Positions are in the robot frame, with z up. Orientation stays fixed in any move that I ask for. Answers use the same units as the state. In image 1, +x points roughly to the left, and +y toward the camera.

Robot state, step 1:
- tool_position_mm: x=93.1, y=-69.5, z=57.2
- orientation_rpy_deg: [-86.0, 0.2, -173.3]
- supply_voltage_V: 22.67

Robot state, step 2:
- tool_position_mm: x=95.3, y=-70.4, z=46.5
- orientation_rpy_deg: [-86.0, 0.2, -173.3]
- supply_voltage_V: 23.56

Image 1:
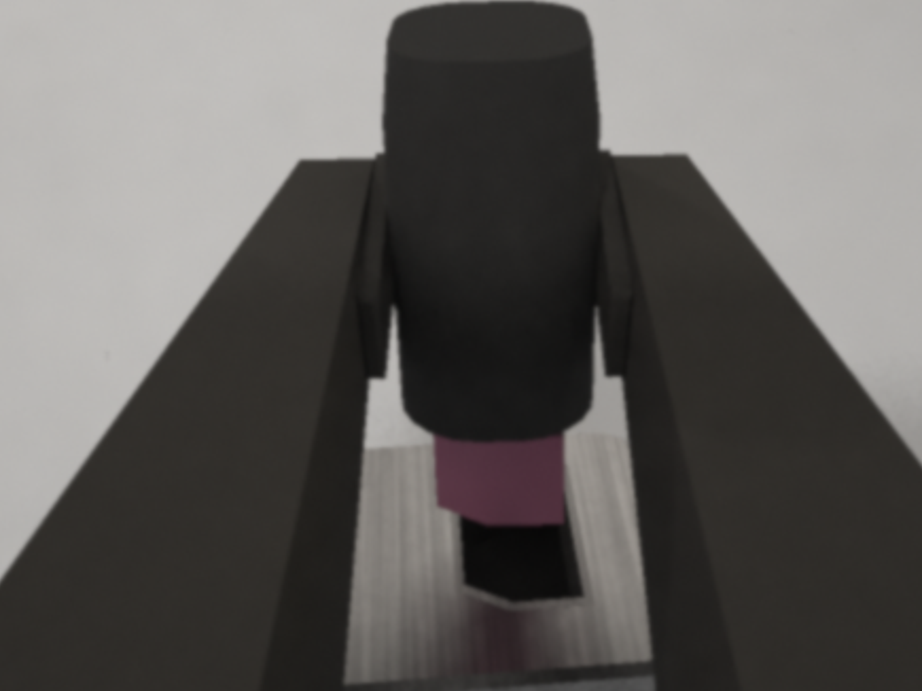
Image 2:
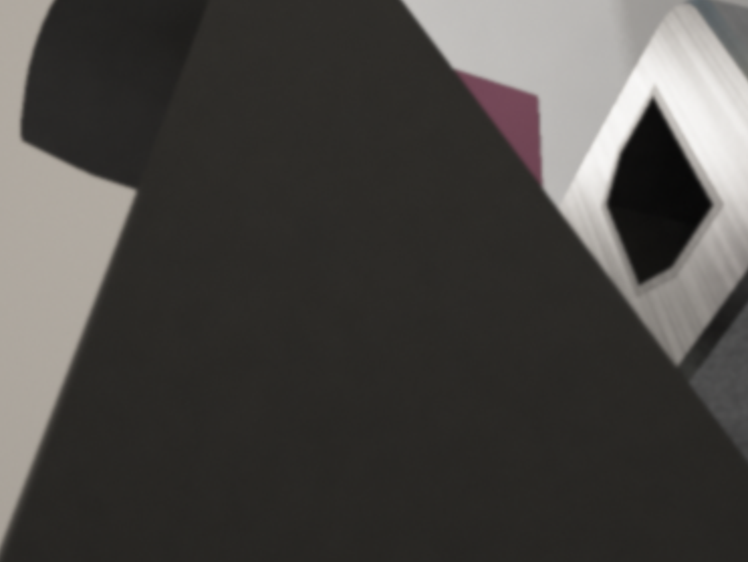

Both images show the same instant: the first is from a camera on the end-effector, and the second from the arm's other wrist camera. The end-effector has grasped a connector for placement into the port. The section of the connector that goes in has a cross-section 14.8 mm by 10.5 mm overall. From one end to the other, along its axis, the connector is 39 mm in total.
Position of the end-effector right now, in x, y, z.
x=95.3, y=-70.4, z=46.5

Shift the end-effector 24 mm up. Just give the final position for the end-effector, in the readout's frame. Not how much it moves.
x=95.3, y=-70.4, z=70.5

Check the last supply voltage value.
23.56 V

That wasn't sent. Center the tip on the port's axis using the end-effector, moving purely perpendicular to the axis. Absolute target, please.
x=94.0, y=-72.6, z=46.5
